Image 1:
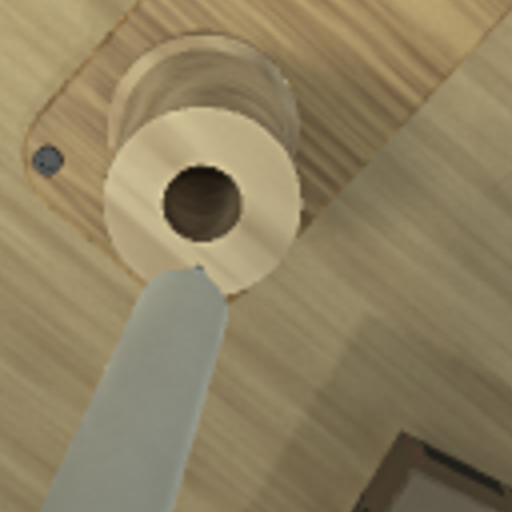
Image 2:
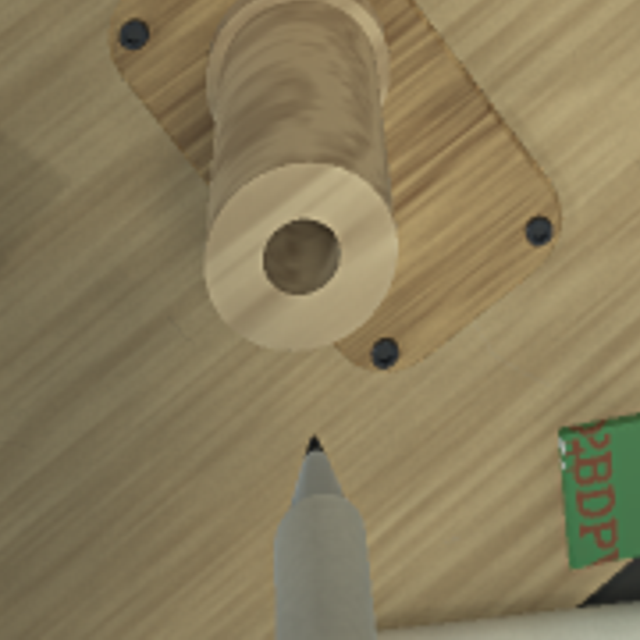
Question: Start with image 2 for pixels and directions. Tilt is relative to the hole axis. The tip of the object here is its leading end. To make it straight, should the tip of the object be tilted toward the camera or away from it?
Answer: The tip should be tilted 5° toward the camera.
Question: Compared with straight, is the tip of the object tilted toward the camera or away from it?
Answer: The tip is tilted 5° away from the camera.
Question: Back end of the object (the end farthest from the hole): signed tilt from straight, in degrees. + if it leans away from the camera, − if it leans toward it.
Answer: -5°
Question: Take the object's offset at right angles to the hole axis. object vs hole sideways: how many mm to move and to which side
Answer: 1 mm, left
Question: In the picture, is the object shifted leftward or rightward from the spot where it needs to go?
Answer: It's shifted rightward.
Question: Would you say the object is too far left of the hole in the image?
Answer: No
